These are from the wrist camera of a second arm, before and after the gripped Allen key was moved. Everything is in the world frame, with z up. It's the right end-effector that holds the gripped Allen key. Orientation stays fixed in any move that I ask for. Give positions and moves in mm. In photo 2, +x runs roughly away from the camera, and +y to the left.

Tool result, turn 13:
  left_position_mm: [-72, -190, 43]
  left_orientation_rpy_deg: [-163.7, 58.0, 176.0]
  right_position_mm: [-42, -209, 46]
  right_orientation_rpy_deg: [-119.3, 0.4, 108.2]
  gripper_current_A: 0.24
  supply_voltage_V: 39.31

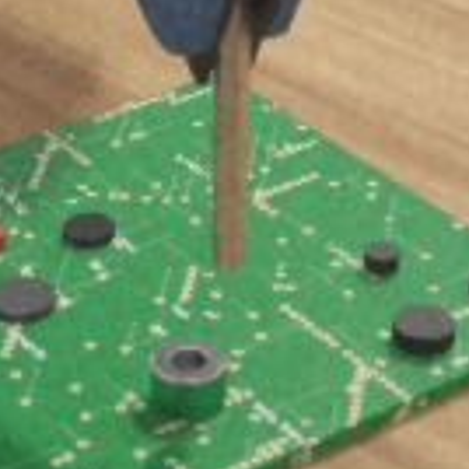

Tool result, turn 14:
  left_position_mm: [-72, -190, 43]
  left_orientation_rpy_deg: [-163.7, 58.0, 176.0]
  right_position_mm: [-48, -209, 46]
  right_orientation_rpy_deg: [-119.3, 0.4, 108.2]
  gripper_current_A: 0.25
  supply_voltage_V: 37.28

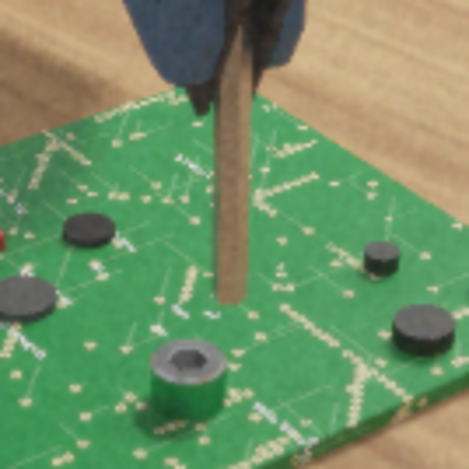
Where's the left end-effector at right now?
[-72, -190, 43]
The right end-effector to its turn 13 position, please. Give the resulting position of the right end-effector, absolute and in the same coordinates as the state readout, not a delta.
[-42, -209, 46]
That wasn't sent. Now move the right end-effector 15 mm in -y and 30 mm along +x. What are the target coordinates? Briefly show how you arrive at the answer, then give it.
Now at [-48, -209, 46]
Move by [30, -15, 0]
x: -48 + 30 = -18
y: -209 - 15 = -224
z: 46 + 0 = 46
=> [-18, -224, 46]
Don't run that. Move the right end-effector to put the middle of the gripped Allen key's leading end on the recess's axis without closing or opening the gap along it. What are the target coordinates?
[-43, -206, 46]
